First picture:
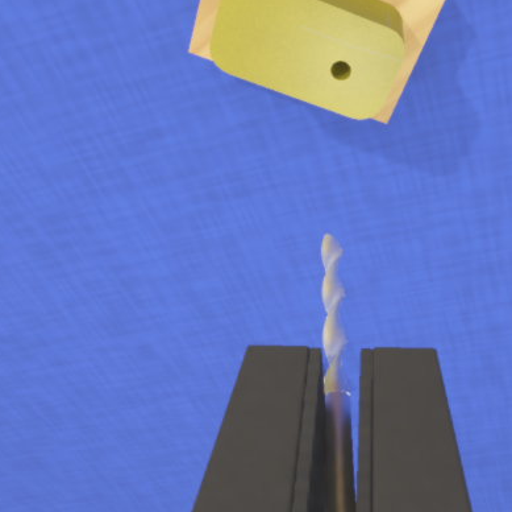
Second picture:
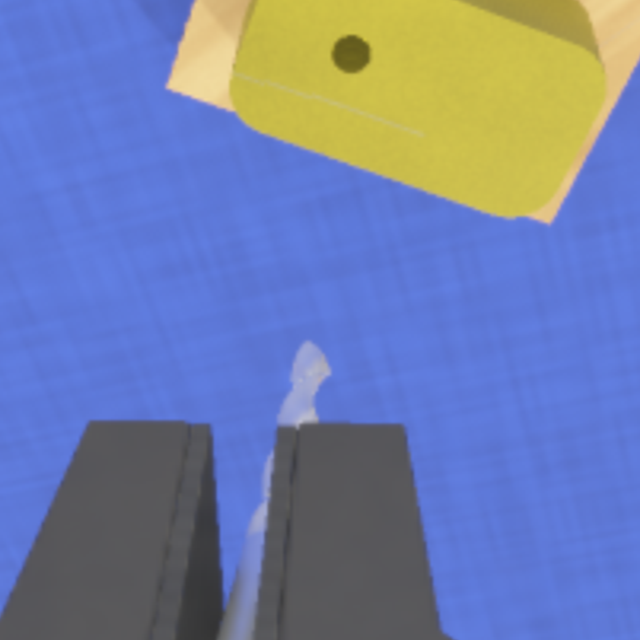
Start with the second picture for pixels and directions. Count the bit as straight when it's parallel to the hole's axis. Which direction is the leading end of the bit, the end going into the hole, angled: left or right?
right

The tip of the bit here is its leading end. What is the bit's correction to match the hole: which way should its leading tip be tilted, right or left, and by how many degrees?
Left, 5 degrees

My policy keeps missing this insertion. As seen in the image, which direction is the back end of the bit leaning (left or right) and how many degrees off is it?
Left, 5 degrees

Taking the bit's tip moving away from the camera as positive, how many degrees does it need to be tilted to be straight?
-4°

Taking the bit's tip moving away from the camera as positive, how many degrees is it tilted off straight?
4°

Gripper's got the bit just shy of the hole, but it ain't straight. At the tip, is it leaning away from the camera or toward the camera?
Away

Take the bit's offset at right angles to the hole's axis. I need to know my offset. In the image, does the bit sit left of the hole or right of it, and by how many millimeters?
Left of it, 2 mm

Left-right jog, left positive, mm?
-2 mm
